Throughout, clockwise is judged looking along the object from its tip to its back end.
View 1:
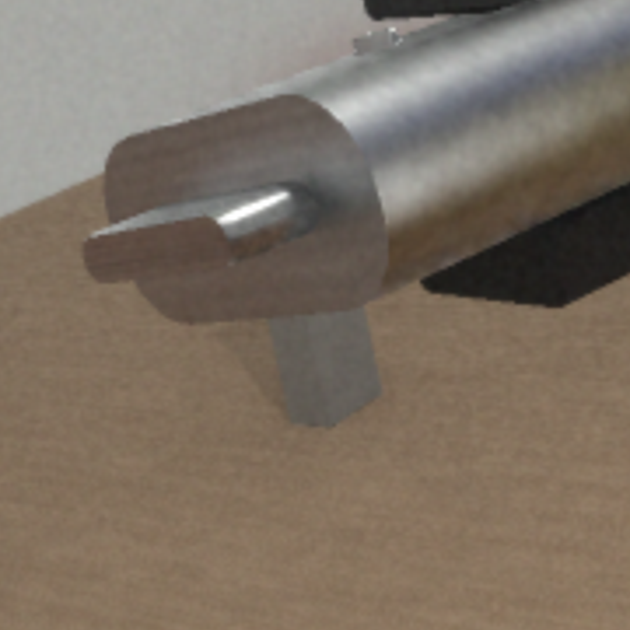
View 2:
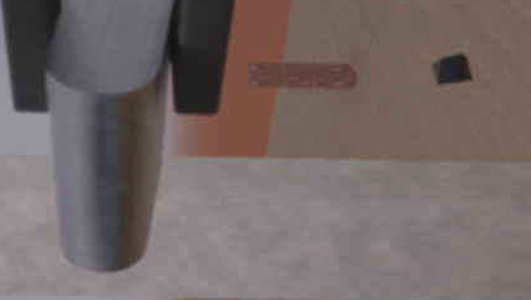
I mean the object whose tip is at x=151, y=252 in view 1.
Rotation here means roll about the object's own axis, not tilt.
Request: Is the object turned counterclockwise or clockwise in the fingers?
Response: counterclockwise
